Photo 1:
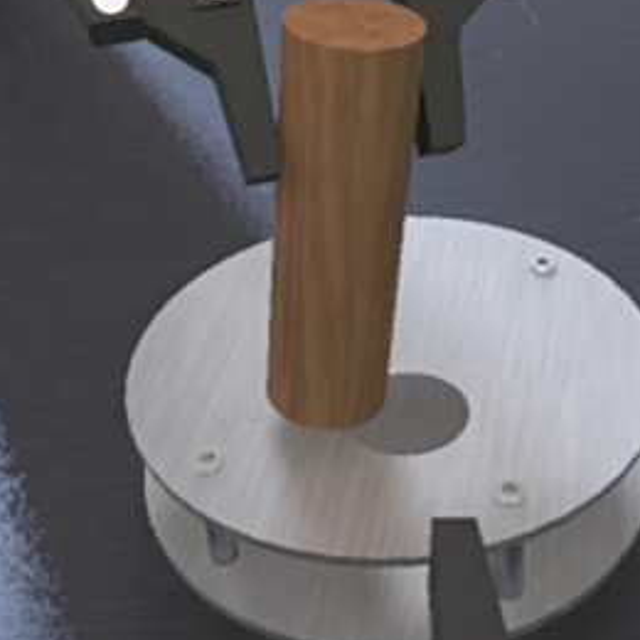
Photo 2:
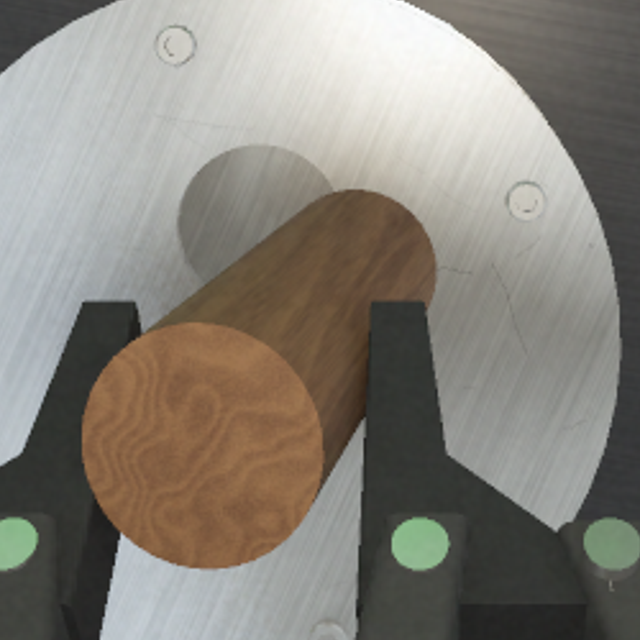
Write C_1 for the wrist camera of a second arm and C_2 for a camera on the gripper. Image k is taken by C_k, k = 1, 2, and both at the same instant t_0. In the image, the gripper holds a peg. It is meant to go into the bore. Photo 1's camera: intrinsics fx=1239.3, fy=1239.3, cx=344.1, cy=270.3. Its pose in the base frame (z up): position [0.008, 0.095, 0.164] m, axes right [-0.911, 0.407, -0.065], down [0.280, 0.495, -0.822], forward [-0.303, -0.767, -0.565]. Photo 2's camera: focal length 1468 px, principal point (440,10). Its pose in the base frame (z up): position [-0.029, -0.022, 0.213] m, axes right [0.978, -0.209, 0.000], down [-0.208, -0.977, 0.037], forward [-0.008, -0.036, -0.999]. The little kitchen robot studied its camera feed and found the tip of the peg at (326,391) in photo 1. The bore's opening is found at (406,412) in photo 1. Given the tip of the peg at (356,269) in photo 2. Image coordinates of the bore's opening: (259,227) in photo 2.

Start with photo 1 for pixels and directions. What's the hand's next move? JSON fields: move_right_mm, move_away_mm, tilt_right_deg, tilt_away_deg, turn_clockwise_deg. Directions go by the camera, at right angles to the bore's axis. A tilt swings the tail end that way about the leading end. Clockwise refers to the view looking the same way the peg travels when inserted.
{"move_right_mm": 13.4, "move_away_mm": -2.4, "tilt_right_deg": -8, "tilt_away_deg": -2, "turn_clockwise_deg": 0}
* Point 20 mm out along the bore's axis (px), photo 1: (402,318)
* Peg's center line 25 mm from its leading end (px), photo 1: (335,267)
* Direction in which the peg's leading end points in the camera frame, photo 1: [-0.07, 0.84, 0.54]
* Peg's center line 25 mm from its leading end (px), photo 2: (312,319)
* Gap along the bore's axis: 4.0 mm
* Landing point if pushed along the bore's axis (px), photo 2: (358,263)
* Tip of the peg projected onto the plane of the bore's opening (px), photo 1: (328,408)
